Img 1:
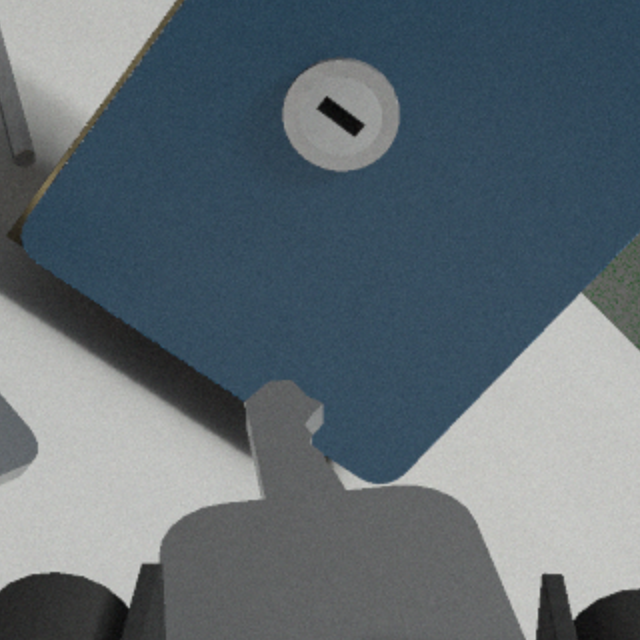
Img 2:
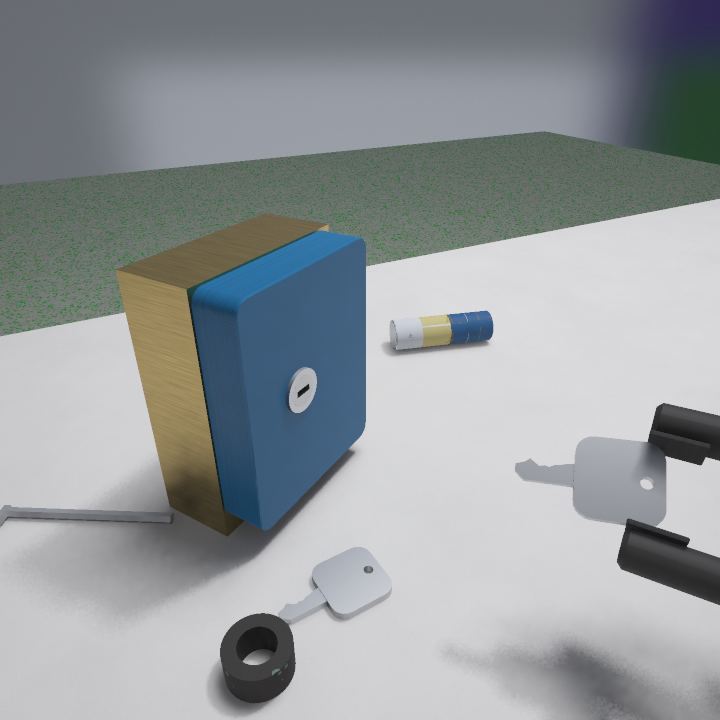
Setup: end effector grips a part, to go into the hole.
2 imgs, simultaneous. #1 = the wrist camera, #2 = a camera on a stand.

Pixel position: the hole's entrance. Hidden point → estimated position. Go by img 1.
(340, 116)

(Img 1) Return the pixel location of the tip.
(280, 390)

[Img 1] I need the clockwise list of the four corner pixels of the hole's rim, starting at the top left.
(326, 95), (365, 124), (354, 137), (315, 108)

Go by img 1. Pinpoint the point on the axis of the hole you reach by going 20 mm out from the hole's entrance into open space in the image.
(334, 160)

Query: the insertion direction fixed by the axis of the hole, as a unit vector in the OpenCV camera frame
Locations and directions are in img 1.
[0.04, -0.41, 0.91]

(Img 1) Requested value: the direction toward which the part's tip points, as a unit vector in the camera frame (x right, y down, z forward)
[-0.19, -0.46, 0.87]

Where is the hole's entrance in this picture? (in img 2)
(303, 390)

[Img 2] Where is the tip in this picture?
(515, 467)

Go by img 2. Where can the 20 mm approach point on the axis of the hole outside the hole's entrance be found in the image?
(344, 405)

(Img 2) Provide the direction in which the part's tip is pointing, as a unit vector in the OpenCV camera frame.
[-0.94, -0.07, 0.32]

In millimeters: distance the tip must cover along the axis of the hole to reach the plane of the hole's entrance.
89.1 mm

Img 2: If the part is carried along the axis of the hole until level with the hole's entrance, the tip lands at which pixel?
(300, 392)

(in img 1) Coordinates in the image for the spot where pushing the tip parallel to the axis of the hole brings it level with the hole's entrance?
(331, 106)

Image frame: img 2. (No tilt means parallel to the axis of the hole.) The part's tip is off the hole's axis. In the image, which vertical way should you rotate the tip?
Up

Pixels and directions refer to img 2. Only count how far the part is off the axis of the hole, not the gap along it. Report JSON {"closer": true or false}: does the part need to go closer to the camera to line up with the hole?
{"closer": false}

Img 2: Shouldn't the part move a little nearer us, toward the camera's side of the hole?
No

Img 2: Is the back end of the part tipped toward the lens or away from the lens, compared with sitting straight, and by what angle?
Away from the lens, 6°

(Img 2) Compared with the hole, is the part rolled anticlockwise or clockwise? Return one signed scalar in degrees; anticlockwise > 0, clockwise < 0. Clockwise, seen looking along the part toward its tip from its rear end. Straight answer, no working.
36

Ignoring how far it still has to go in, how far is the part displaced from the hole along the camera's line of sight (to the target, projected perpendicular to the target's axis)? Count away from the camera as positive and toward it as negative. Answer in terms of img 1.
-1.4 mm

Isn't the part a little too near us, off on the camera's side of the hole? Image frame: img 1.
Yes

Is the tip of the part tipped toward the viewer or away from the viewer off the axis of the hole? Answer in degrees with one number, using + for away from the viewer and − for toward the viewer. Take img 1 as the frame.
-1
